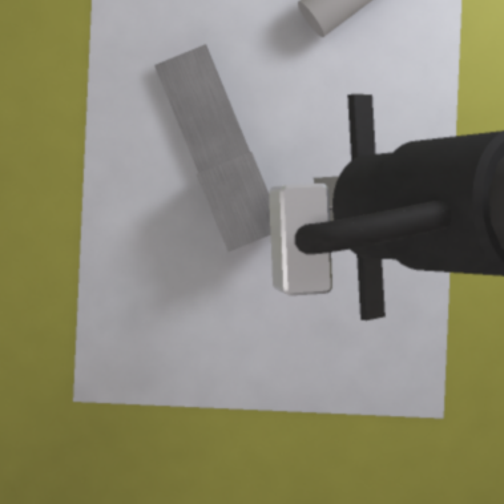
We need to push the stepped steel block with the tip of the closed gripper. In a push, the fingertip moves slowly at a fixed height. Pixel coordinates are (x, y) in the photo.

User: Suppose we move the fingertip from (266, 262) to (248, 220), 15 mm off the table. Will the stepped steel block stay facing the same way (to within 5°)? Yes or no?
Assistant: Yes
